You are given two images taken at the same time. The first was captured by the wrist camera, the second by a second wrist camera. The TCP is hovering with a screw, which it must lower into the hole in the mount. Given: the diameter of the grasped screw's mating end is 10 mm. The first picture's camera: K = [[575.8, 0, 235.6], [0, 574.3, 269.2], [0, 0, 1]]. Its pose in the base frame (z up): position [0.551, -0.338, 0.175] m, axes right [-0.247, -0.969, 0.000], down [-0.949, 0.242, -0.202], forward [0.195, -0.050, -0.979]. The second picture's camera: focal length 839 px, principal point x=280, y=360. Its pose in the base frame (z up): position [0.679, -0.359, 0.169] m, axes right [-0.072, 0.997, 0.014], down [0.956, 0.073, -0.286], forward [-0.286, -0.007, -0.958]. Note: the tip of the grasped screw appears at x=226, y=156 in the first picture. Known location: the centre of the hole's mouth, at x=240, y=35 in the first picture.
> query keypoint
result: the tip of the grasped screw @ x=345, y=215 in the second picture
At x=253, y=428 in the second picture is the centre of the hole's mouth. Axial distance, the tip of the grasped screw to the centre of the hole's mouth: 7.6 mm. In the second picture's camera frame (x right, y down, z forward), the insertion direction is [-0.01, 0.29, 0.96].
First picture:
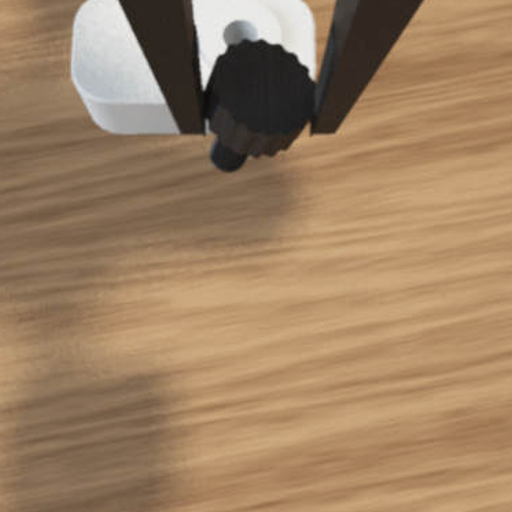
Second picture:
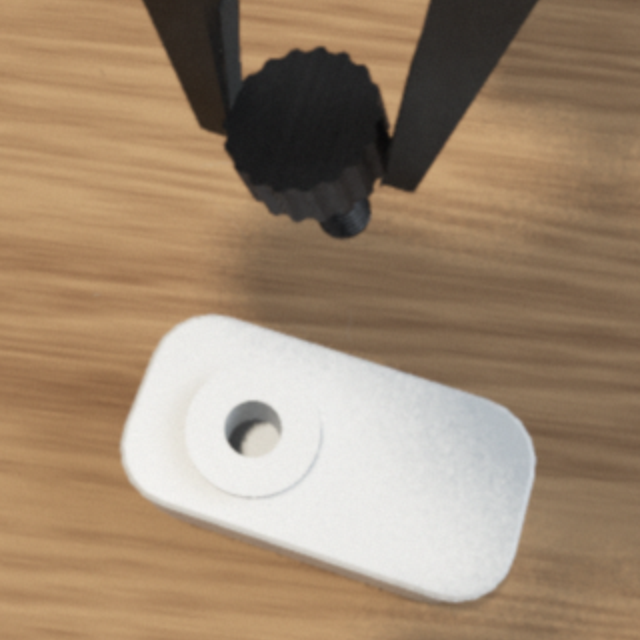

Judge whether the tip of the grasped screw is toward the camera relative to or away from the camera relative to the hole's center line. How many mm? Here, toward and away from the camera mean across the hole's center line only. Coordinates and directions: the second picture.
Away, 39.2 mm

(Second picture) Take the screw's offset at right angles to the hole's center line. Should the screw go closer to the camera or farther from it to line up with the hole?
Closer

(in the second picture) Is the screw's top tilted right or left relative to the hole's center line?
Left

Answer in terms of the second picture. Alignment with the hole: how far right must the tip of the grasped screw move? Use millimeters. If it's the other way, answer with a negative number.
-12.2
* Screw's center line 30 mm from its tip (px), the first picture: x=262, y=92
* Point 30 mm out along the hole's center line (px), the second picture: x=249, y=384
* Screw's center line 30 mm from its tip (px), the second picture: x=304, y=126
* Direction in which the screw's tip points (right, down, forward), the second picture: [0.27, 0.28, 0.92]
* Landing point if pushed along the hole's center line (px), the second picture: x=341, y=233
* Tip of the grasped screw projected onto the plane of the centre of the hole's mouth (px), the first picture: x=227, y=167

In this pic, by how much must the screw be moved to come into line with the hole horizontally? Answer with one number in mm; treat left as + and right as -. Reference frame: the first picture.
-4.0 mm

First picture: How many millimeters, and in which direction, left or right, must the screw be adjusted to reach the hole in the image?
4.0 mm, right
